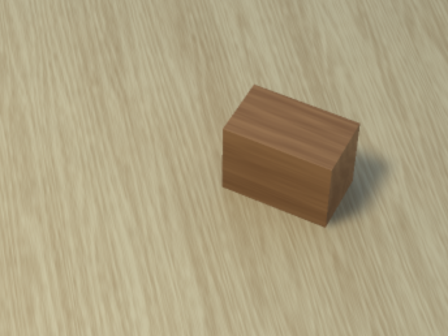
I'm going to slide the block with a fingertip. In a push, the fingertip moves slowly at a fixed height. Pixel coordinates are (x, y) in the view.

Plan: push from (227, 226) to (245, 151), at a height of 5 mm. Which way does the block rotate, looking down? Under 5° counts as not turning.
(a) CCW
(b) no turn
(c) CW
c
